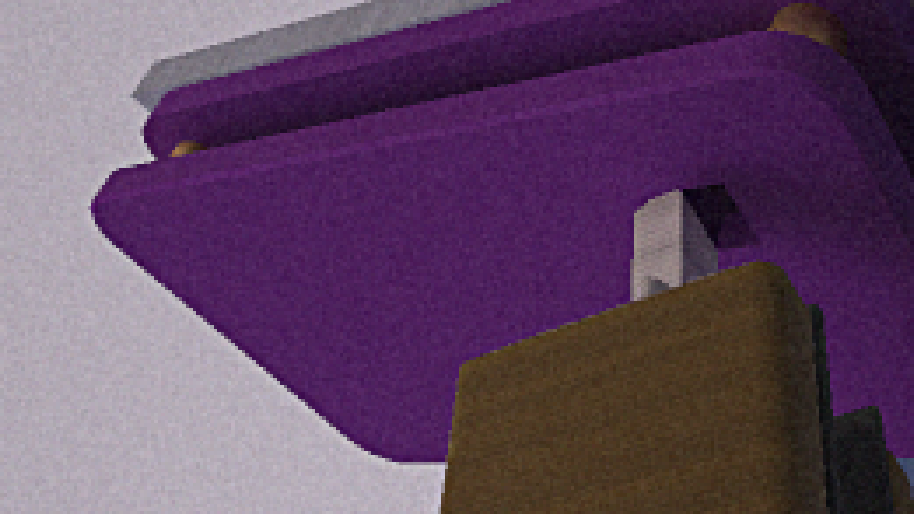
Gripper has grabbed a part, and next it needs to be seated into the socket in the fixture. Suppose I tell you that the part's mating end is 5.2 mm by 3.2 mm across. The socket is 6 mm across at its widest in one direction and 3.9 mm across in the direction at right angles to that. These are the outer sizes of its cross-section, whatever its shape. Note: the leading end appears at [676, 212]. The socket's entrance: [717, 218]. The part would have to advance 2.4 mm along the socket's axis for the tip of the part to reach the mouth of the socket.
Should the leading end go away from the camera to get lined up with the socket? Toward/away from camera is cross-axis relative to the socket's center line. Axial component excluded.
Yes

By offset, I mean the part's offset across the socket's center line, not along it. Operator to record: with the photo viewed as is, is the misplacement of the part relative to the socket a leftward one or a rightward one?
Leftward

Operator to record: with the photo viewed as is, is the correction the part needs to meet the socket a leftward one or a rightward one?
Rightward

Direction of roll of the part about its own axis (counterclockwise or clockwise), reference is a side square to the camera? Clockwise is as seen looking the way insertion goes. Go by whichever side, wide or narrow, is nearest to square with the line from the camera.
Counterclockwise

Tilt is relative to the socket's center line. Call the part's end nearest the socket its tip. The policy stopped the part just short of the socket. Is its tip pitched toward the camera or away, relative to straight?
Its tip is pitched away from the camera.

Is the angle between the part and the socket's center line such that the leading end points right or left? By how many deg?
Left, 14°

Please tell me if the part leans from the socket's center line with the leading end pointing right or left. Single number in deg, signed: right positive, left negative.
-14
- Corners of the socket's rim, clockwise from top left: [671, 191], [722, 183], [763, 245], [713, 250]
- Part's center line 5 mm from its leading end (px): [676, 268]
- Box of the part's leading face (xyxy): [650, 189, 702, 235]
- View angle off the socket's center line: 53°
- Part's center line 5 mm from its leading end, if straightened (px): [652, 274]
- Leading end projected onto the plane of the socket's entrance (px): [687, 184]
